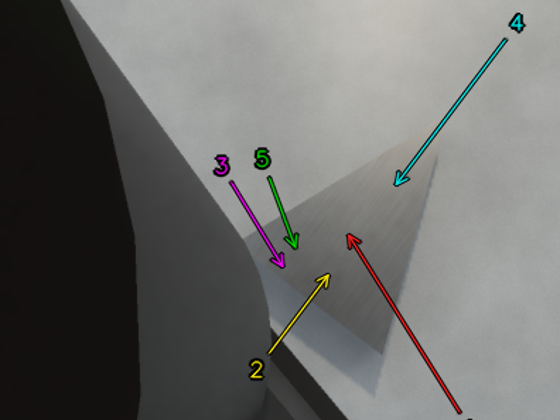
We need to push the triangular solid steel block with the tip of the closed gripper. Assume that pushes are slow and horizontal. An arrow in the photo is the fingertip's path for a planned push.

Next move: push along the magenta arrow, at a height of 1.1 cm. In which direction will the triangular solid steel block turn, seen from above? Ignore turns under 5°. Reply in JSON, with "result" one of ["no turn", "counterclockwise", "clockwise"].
{"result": "counterclockwise"}
